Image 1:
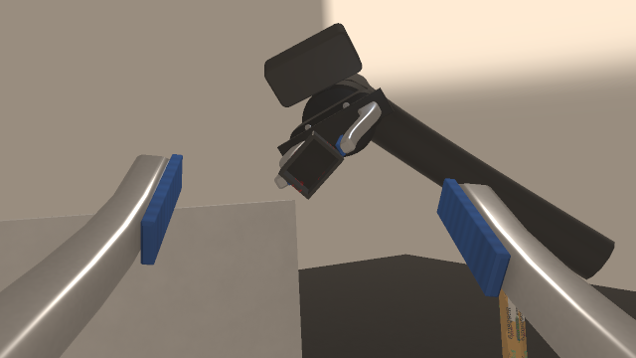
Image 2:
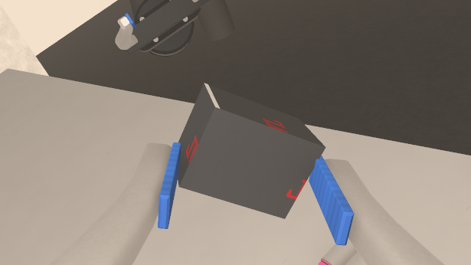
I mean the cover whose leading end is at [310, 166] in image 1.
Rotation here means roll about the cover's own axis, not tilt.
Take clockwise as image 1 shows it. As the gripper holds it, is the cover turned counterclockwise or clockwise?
counterclockwise
